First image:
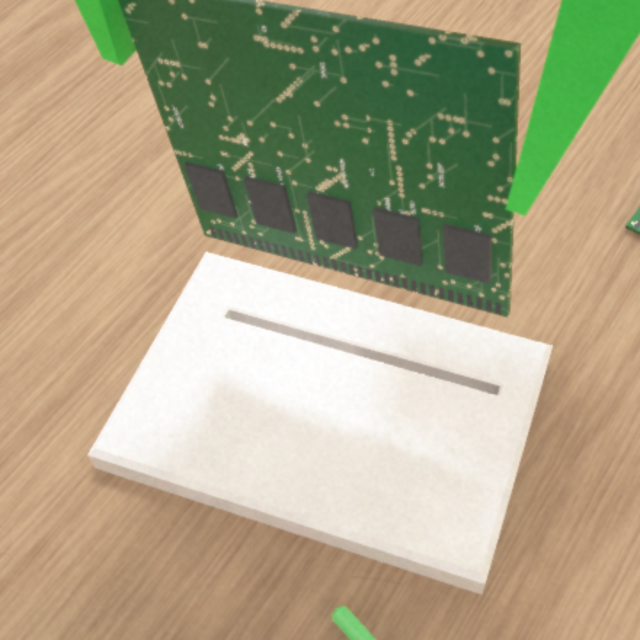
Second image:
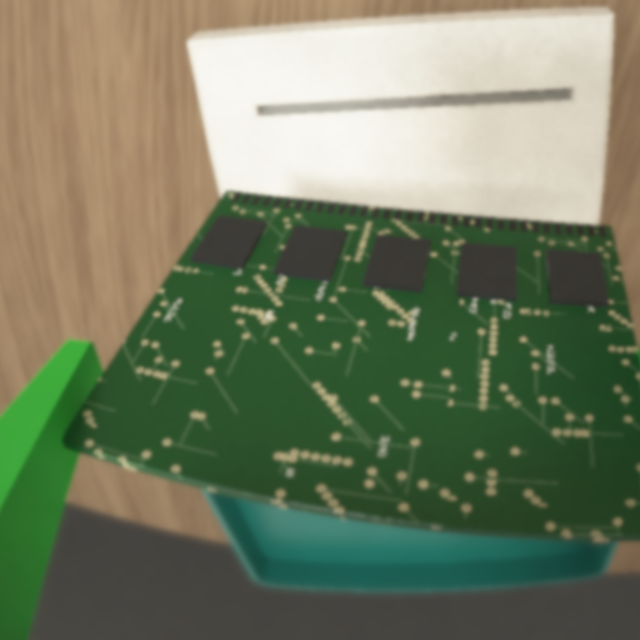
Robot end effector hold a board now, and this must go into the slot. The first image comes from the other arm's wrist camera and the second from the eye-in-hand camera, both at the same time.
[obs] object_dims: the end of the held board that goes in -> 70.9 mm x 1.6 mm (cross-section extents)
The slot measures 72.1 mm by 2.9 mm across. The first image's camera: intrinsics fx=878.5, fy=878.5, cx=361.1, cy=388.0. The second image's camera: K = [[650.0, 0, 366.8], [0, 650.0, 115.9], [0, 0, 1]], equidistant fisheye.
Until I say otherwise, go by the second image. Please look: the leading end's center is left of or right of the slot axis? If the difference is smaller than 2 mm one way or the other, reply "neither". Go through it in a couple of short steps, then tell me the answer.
Leading end at (414, 212), slot at (413, 103)
Gap along the axis ≈ 35.8 mm
Pushed straight in, it lands at (415, 125)
Its miss has a component of 1.9 px right
Scale that way ≈ 4.45 px/mm
Offset = 1.9 / 4.45 = 0.4 mm
So: neither
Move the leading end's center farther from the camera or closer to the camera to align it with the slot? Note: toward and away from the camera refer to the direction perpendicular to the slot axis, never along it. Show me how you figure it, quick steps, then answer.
The second image: leading end at (414, 212), slot at (413, 103)
The first image: leading end at (348, 272), slot at (358, 349)
Let g be the gap along the axis, d the offset away from the second image's camera, and s the offset to the right in the second image
s ≈ 0.4 mm
In the second image it looks 19.4 mm out along the axis: 0.4 g + 0.91 d = 19.4
In the first image it looks 16.4 mm out along the axis: 0.57 g - 0.75 d - 0.33 s = 16.4
Solving: g = 36.1 mm, d = 5.4 mm
So: closer
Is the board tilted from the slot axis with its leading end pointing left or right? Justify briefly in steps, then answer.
Leading end at (414, 212)
50 mm back along its center line: (360, 441)
If it were straight, that would be at (408, 443)
The difference has a component of 48.1 px left
At about 8.5 px/mm, that's 48.1 / 8.5 = 5.7 mm
Its back end leans asin(5.7 / 50) = 7° that way, so its leading end points right
So: right
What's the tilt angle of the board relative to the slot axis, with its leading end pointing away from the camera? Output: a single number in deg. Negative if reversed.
-1
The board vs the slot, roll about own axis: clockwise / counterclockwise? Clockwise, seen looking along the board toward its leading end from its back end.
clockwise
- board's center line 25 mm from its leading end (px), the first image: (331, 182)
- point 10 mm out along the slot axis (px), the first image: (358, 325)
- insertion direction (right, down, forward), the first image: [0.01, 0.54, 0.84]
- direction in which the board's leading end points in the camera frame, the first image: [0.11, 0.56, 0.82]
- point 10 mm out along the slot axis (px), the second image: (413, 122)
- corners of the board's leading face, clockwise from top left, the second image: (233, 189), (603, 224), (602, 231), (234, 196)
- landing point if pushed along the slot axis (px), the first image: (351, 366)
